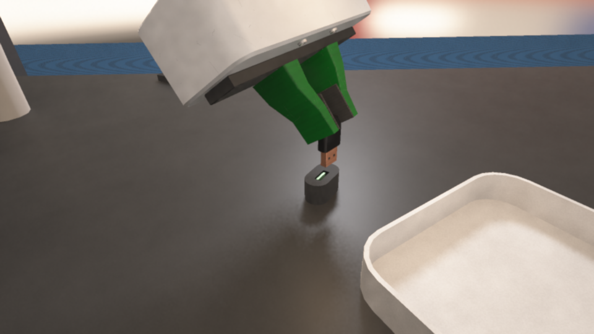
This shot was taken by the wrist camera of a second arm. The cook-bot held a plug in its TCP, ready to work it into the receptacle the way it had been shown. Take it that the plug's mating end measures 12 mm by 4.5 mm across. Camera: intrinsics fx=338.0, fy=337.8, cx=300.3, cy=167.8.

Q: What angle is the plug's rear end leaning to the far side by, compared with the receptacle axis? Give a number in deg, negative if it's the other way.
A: 0.0
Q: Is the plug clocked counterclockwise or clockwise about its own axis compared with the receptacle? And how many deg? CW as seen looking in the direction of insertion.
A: 7.9 degrees clockwise
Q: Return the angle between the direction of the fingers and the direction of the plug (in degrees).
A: 34.7
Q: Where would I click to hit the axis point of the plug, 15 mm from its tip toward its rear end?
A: (329, 143)
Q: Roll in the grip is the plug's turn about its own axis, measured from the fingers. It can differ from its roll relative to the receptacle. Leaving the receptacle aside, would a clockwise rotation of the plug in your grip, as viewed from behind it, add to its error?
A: Yes
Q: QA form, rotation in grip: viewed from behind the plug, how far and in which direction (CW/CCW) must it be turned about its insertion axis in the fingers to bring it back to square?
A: 9.2° CCW
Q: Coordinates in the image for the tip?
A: (328, 163)
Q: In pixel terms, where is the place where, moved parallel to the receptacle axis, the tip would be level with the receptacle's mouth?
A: (328, 177)
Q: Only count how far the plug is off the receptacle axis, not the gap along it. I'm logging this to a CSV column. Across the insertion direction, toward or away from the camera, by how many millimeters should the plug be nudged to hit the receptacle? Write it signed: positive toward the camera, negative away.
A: -2.3
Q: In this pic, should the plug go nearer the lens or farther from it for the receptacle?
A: Farther
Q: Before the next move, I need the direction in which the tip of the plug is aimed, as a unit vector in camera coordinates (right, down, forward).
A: [0.02, 0.84, 0.54]
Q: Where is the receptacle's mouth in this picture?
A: (322, 175)
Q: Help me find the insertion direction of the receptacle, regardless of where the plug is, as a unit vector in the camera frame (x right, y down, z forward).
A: [0.02, 0.84, 0.54]
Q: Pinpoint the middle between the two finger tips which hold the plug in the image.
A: (333, 128)
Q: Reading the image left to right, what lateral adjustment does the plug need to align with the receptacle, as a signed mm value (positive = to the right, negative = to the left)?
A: -4.3 mm
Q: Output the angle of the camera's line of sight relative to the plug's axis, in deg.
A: 58.1
